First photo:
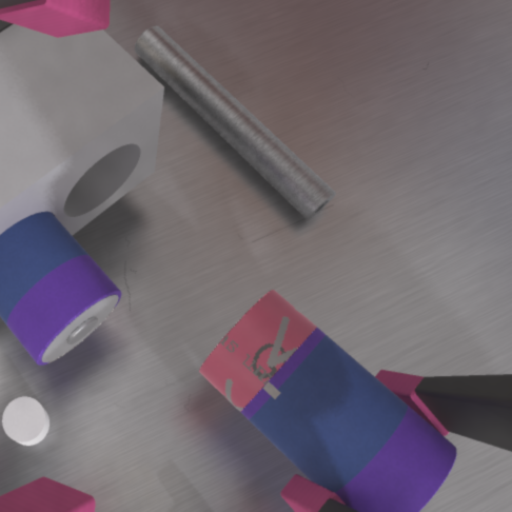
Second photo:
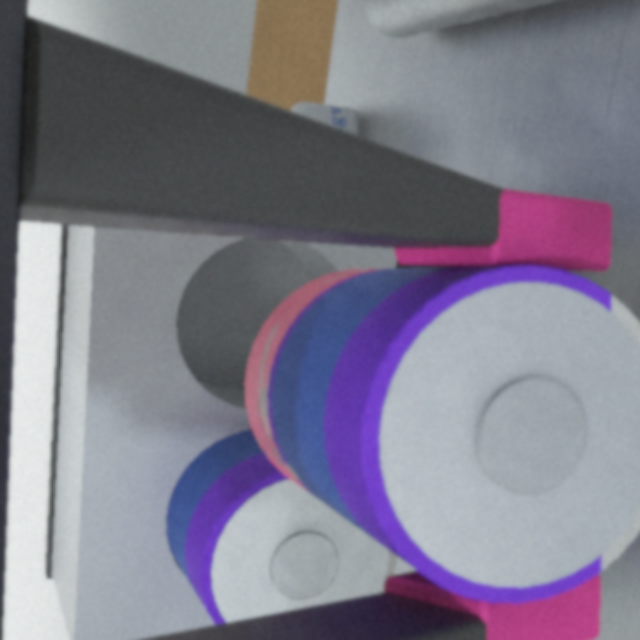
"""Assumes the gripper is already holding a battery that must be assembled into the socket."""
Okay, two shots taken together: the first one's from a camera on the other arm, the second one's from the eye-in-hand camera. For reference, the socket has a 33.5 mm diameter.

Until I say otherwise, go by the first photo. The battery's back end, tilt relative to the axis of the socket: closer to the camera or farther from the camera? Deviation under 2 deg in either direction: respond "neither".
neither

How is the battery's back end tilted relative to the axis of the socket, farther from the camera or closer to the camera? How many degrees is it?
1.3 deg closer

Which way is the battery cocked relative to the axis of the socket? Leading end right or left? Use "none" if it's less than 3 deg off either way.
left

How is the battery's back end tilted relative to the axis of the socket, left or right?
right

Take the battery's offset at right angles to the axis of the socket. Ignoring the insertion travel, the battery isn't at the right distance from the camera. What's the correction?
Move it farther from the camera.

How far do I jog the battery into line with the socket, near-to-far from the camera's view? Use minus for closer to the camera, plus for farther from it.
+2 mm

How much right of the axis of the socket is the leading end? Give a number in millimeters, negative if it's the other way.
-2
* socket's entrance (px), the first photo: (103,181)
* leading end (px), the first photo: (235,329)
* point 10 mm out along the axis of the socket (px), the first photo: (122,202)
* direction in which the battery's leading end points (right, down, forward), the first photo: [-0.69, -0.62, 0.36]
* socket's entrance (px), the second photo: (268,323)
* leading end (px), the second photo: (362,384)
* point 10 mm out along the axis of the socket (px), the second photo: (281,329)
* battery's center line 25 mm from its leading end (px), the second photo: (416,400)
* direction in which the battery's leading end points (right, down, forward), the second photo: [-0.45, -0.01, 0.90]
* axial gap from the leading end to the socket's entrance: 64 mm
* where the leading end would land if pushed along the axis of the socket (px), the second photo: (260,334)
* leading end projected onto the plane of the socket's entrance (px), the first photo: (98,183)
